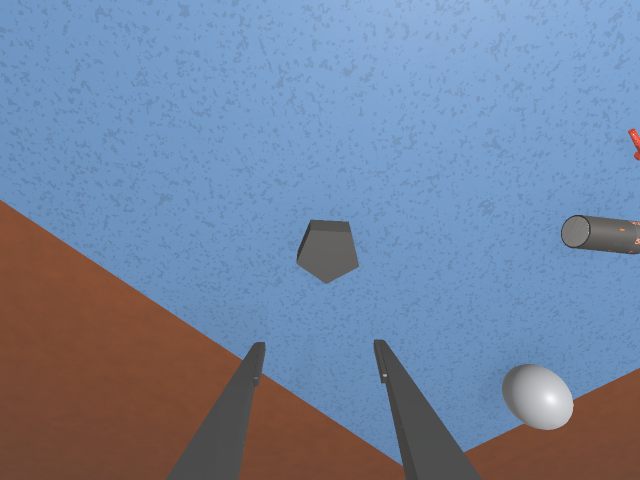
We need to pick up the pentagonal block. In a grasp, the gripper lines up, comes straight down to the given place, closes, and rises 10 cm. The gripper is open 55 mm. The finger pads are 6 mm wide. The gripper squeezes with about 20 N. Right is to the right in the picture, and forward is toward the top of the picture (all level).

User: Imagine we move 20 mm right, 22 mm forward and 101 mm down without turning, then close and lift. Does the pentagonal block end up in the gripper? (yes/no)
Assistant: no

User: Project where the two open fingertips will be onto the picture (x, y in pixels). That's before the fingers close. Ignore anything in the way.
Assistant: (308, 225) and (379, 223)

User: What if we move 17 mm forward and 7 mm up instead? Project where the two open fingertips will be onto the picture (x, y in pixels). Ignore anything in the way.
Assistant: (260, 330) and (379, 328)

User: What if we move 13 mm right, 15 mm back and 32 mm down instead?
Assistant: (295, 324) and (383, 323)
